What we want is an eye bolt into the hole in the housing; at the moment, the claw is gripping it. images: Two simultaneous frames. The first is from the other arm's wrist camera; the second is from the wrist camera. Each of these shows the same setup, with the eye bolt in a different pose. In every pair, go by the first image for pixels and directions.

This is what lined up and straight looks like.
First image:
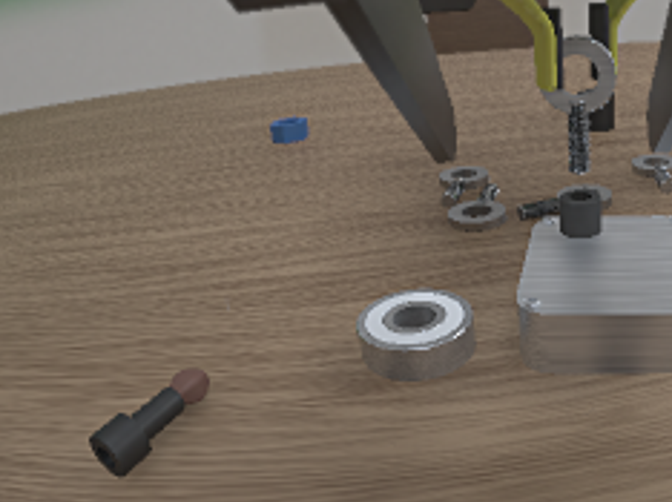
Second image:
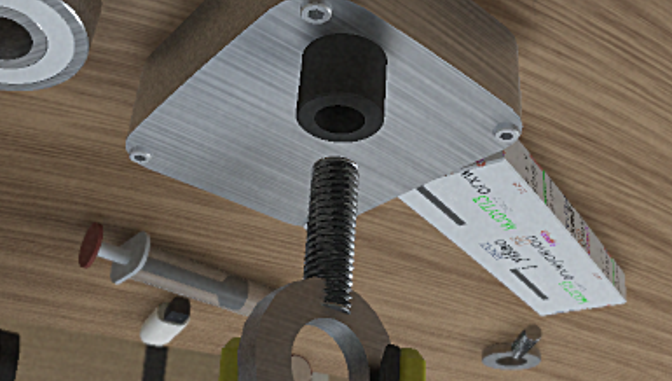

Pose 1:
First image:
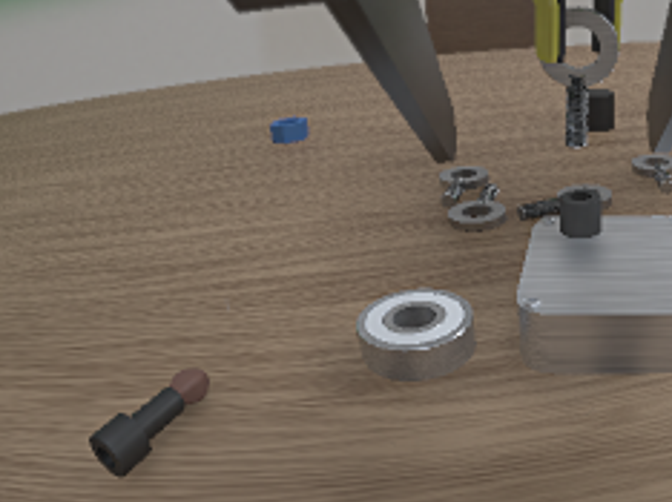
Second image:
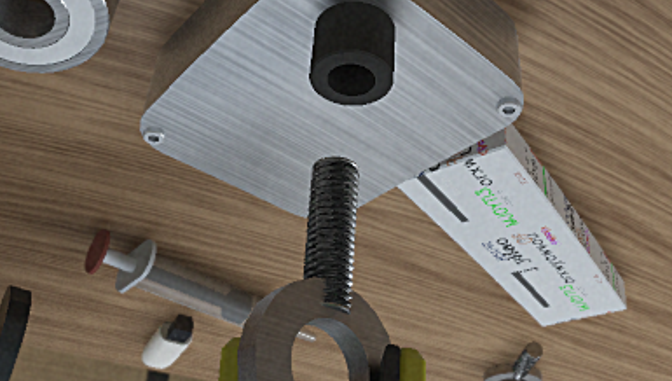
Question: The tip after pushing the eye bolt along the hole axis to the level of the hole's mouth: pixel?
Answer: [577, 197]

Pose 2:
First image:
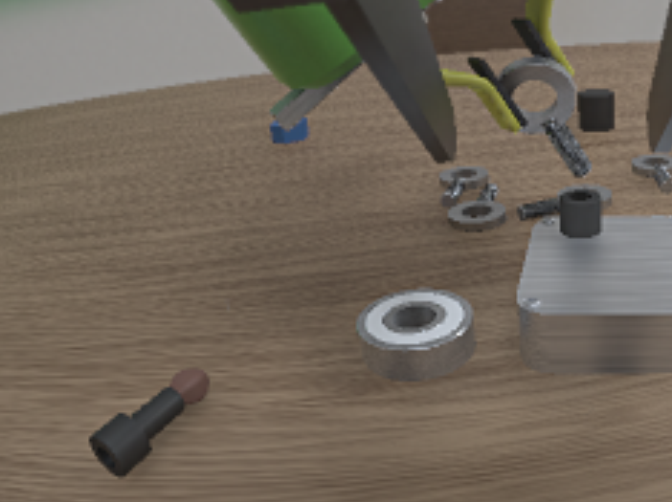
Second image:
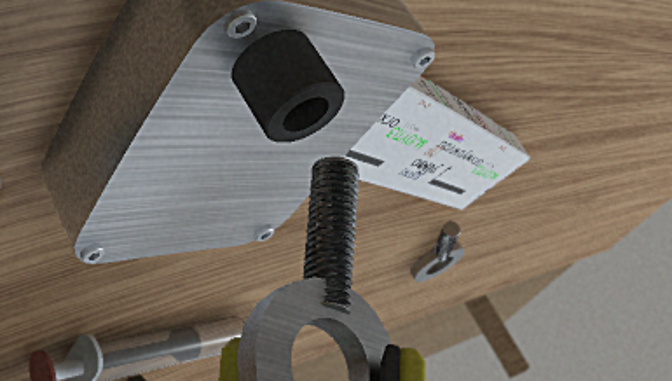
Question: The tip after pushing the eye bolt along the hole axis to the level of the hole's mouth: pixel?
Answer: [583, 197]
